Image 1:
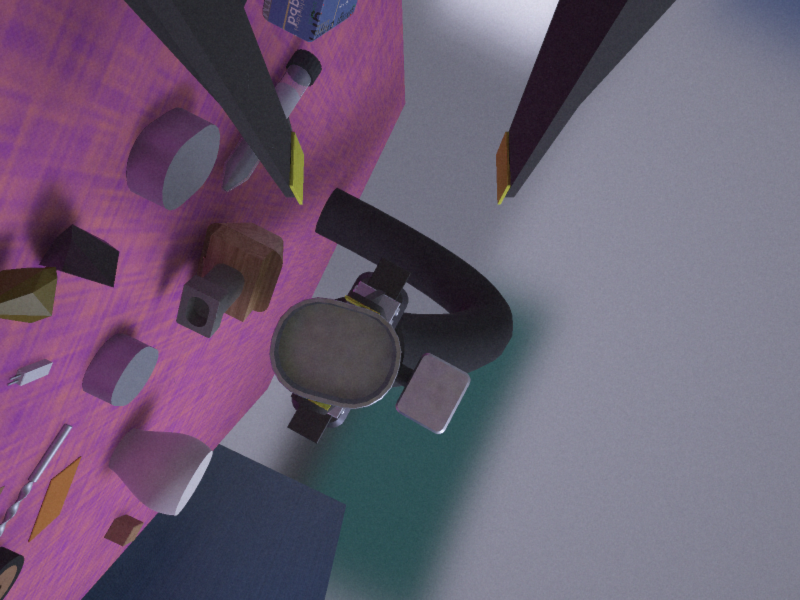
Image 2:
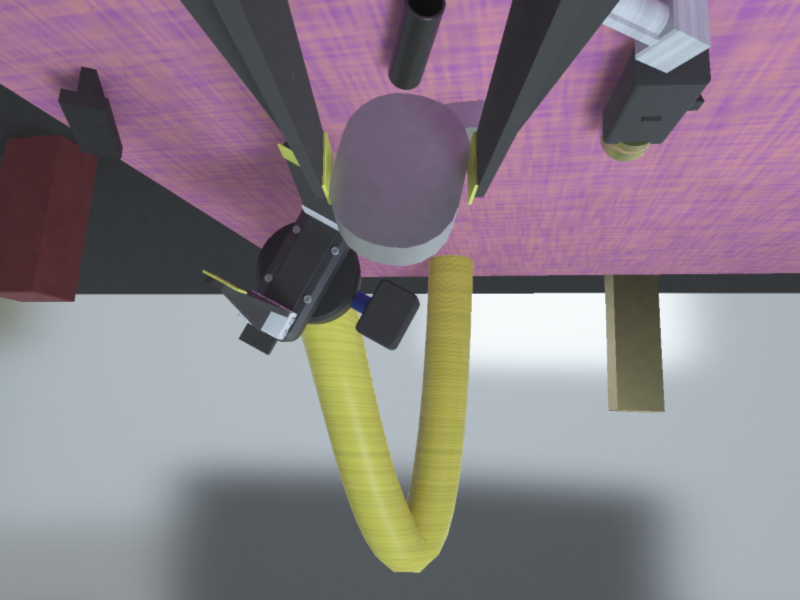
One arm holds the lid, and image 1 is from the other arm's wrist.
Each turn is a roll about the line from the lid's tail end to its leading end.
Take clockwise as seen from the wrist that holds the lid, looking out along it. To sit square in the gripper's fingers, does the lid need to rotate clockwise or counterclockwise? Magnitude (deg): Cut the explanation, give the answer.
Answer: Counterclockwise, 13°
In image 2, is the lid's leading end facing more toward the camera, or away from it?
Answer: Away
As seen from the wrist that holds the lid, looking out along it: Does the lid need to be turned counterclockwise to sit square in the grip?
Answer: Yes
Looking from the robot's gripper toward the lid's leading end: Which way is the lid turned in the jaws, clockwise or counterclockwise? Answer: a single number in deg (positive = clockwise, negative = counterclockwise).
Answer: 13
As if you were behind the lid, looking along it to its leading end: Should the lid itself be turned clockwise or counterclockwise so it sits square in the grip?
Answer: Counterclockwise
